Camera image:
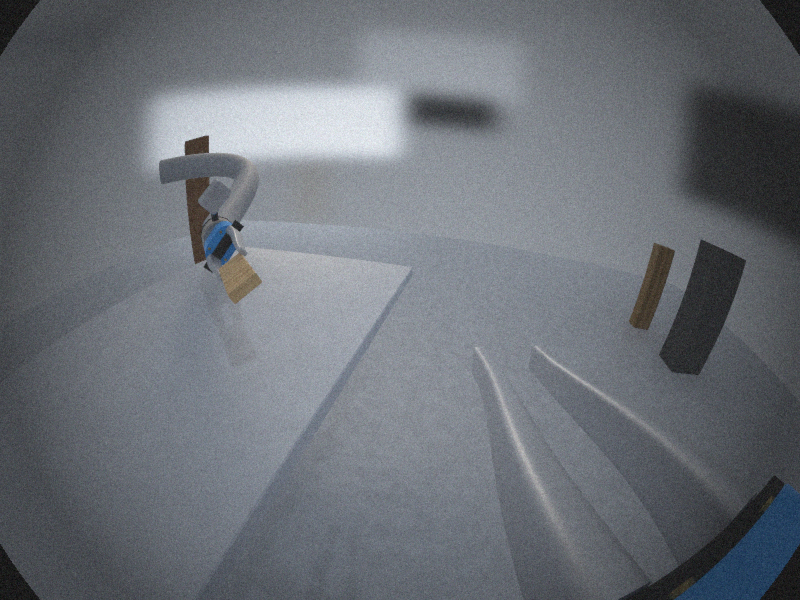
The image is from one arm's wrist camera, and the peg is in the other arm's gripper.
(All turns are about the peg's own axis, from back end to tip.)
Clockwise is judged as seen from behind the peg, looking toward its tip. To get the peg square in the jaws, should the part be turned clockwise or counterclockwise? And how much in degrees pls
clockwise, 19.5 deg
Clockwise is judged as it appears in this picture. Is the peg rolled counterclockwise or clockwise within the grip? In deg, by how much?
clockwise, 19.5 deg
